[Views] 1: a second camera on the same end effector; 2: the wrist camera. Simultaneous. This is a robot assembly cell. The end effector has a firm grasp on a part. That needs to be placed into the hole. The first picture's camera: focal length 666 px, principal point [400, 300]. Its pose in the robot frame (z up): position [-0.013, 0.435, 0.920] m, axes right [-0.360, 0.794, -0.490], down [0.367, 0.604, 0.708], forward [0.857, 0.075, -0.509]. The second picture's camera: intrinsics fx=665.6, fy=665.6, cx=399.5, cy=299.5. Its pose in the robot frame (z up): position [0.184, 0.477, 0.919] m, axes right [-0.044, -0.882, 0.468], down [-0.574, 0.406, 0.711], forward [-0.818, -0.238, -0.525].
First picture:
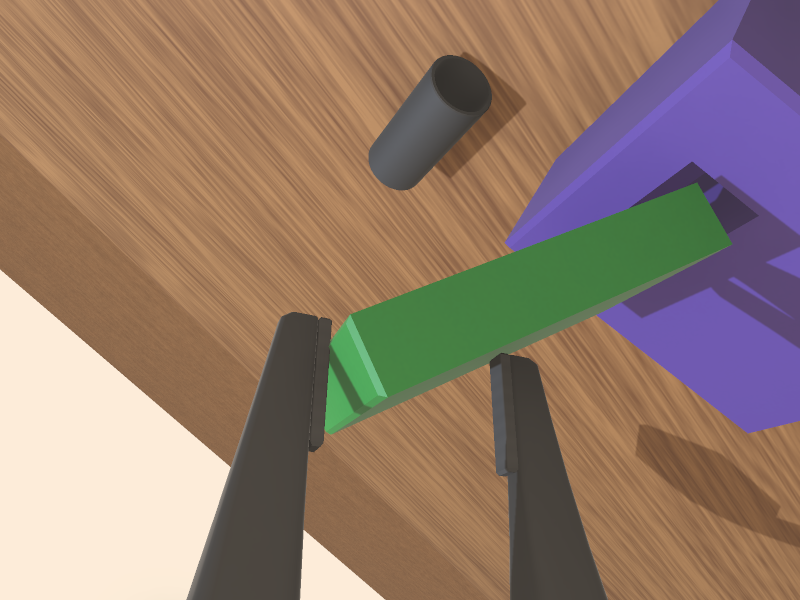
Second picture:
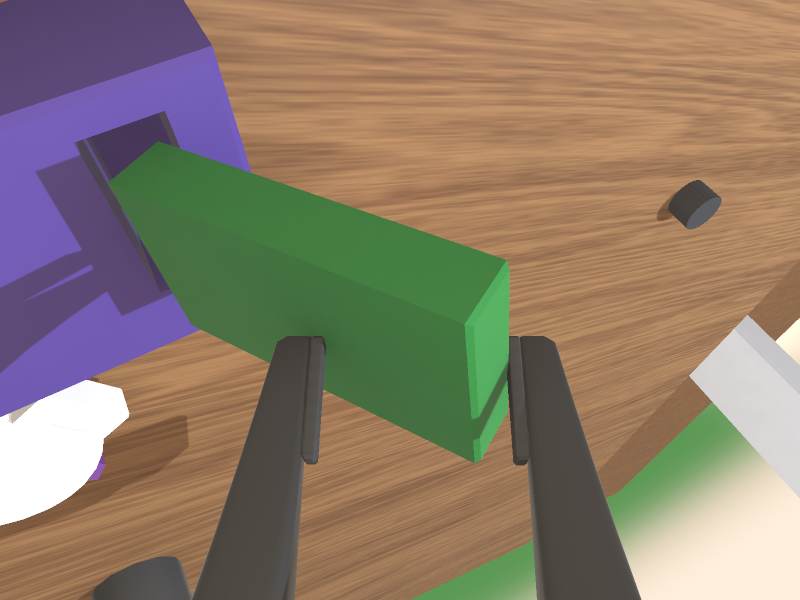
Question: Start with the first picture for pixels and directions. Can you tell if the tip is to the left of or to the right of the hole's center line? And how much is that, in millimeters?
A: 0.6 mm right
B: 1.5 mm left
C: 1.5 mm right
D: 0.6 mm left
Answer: C

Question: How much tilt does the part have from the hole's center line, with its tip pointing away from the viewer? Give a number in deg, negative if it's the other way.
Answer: 8

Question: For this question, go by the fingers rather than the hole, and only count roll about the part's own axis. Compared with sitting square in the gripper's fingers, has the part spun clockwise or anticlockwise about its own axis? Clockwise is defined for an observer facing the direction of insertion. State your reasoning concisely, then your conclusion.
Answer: Across its tip, its midline runs from [634, 231] to [659, 277]
Square in the fingers, that would run from [637, 229] to [656, 278]
So it's rolled about 11° anticlockwise
Final answer: Anticlockwise

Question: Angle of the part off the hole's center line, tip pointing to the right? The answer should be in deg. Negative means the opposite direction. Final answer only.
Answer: 31

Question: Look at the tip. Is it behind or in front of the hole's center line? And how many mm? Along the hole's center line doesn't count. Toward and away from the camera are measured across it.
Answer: In front, 2.5 mm

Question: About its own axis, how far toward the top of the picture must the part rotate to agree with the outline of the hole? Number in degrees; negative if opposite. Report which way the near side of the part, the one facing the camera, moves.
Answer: 0

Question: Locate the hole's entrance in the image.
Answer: [644, 241]

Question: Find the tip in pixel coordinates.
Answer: [647, 254]

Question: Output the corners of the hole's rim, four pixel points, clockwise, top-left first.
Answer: [556, 261], [692, 161], [759, 215], [608, 302]

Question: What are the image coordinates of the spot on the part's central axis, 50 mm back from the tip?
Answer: [444, 339]

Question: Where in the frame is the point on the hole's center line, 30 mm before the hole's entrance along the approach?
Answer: [597, 345]

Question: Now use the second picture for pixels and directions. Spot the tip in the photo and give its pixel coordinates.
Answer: [173, 240]

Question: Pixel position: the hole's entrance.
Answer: [162, 212]

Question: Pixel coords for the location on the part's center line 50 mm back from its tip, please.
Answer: [378, 327]

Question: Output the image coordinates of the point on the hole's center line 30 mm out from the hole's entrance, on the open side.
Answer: [209, 319]

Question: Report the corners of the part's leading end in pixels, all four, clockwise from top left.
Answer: [110, 182], [153, 146], [222, 284], [189, 318]

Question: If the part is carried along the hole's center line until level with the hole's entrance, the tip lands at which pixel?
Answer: [165, 222]

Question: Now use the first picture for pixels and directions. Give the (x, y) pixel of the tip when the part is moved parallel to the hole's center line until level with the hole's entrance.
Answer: [654, 236]

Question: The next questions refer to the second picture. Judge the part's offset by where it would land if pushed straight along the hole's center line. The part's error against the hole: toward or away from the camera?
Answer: Away

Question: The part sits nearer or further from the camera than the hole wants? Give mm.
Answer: Further, 2.9 mm.
